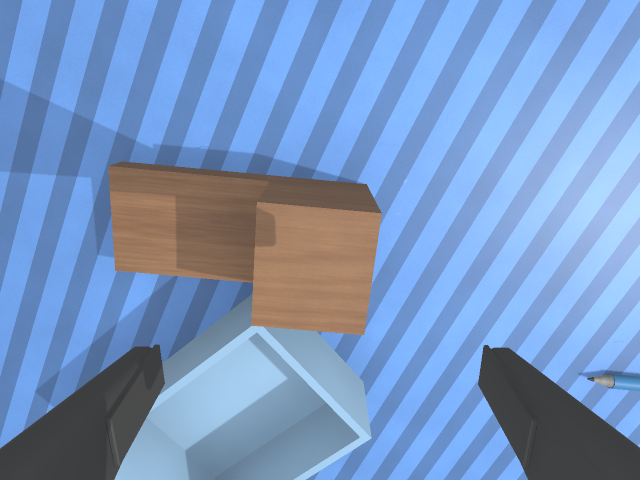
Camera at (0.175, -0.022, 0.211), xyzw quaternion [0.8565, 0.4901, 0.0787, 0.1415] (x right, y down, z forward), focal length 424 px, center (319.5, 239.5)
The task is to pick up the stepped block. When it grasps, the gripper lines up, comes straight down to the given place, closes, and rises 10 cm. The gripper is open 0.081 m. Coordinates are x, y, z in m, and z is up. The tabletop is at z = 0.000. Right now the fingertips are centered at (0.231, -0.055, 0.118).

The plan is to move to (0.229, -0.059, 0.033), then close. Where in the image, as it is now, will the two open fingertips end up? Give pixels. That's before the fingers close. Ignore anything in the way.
(219, 251) and (401, 251)

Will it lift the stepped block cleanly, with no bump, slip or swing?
Yes.
